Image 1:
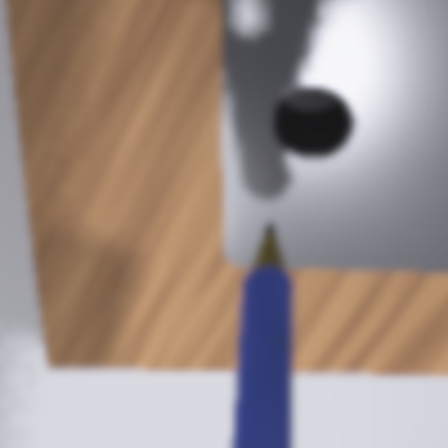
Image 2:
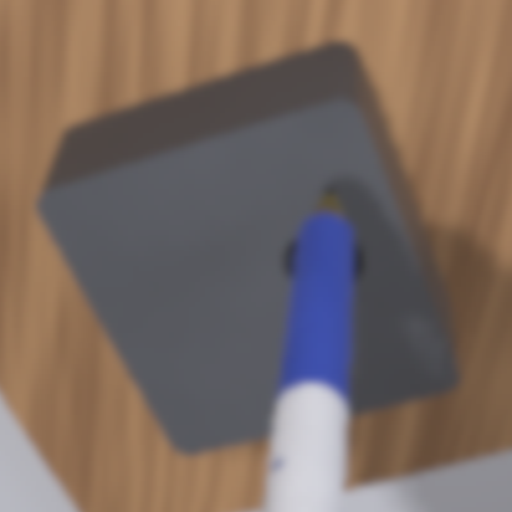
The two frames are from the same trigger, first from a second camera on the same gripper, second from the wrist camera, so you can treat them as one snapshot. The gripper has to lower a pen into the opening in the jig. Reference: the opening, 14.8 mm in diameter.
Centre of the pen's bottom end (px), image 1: (270, 222)
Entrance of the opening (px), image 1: (313, 122)
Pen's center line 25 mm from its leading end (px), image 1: (267, 313)
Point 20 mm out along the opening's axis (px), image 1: (316, 173)
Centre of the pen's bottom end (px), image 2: (330, 188)
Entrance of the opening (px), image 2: (324, 261)
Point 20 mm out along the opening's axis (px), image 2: (323, 330)
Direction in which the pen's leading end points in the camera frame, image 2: [0.05, -0.48, 0.88]
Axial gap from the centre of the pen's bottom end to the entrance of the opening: 5.4 mm
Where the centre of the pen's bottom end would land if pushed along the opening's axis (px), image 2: (330, 172)
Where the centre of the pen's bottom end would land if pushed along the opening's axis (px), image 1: (271, 208)

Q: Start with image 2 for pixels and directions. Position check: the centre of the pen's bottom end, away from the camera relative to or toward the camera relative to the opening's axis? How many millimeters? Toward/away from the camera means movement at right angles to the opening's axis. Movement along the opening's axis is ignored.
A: Toward, 19.0 mm

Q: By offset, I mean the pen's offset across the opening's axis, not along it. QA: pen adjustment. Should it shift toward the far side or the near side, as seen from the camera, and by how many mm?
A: Far side, 19.0 mm

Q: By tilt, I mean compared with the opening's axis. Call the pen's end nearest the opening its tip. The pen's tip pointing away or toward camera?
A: away

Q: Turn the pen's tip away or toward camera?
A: toward

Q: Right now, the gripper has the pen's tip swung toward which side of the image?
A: Right

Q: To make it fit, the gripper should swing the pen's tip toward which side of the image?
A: Left
